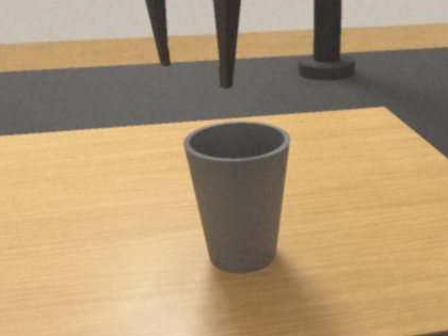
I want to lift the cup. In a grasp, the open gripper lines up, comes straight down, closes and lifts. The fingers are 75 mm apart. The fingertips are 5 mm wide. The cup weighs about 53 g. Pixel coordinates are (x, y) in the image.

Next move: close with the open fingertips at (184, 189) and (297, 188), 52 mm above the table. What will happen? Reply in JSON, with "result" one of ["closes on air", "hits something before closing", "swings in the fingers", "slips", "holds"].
{"result": "holds"}
